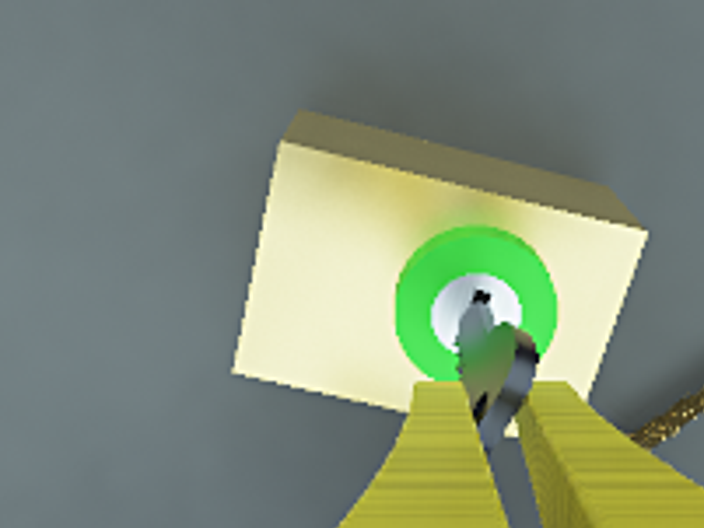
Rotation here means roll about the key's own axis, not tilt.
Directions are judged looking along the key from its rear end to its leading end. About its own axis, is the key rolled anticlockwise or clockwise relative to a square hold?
Clockwise
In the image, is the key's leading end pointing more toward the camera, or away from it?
Away
